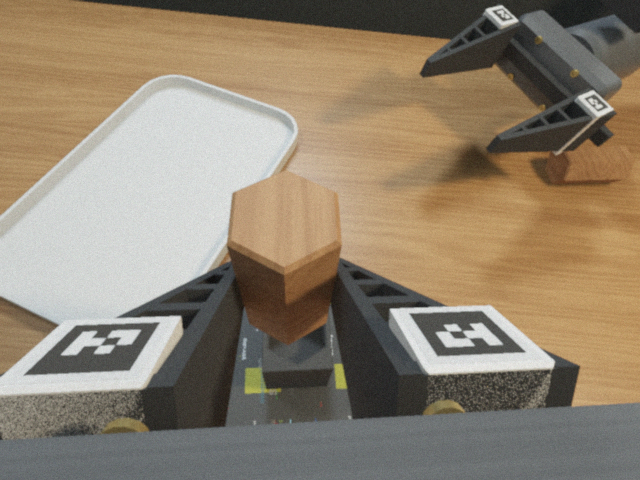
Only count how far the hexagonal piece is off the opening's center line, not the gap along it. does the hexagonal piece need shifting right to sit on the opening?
yes
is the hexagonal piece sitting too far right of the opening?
no
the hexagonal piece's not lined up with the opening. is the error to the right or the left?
to the left
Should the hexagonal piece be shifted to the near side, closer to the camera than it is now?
No
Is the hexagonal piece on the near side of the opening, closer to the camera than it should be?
Yes
